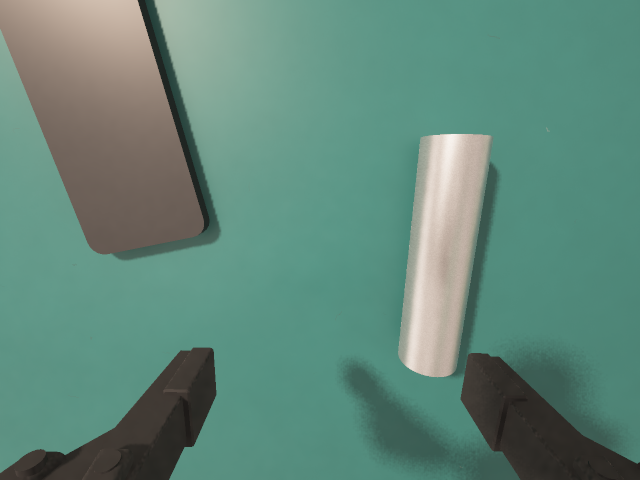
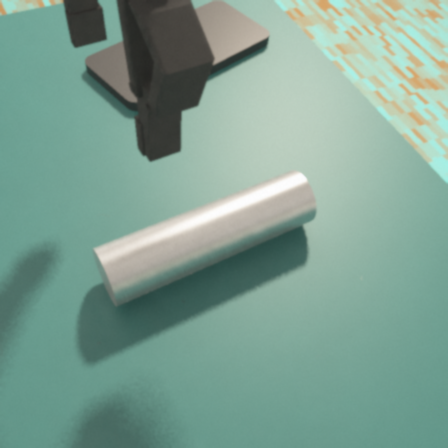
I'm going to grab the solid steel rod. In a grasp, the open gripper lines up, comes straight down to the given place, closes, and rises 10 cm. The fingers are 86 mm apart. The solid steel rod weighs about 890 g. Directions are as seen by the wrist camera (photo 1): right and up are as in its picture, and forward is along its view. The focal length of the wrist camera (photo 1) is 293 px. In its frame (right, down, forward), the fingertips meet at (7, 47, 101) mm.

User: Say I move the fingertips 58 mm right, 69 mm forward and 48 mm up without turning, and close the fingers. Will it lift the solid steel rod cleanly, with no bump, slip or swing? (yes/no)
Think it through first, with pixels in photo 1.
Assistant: Open fingertips: (357, 235) and (504, 239)
Their height above the table: 7 mm
Way in: clear.
The fingers overlap it by 27 mm from their tips.
Width at the pads: 33 mm
Once gripped, the pads press on it head-on.
Weight: about 890 g
Center of mass: (439, 258), 10 mm horizontally from the middle of where it's gripped
The pads can hold that.
Answer: yes
